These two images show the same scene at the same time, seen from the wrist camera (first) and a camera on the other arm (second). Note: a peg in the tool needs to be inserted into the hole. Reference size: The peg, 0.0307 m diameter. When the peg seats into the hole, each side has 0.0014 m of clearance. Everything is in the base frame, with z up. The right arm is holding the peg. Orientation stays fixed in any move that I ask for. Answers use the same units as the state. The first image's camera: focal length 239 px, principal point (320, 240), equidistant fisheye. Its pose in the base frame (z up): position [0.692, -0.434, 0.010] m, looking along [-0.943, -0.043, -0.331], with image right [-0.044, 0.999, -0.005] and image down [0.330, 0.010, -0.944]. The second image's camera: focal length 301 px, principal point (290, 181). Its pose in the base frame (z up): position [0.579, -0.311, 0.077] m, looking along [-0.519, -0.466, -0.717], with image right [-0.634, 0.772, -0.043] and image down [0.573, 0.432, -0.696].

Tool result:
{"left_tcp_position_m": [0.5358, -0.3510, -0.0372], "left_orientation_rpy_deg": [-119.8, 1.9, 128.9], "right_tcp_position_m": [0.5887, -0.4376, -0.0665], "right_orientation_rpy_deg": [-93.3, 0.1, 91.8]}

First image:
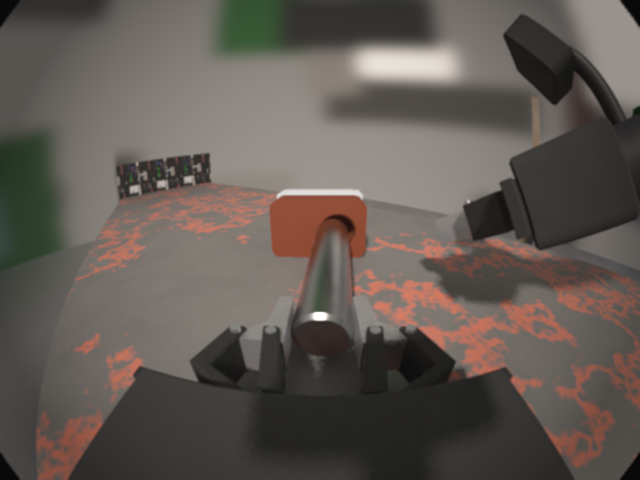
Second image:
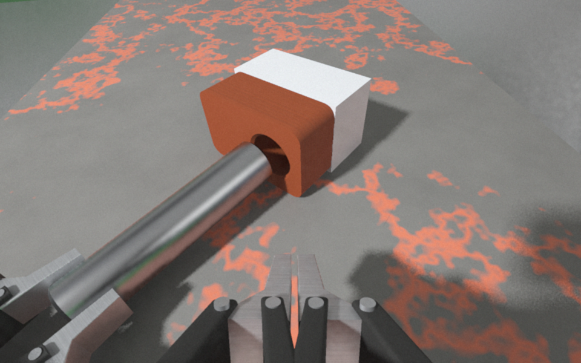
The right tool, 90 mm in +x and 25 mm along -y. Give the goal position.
[0.6787, -0.4626, -0.0665]
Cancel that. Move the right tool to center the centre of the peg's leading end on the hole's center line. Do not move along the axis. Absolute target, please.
[0.5887, -0.4320, -0.0670]
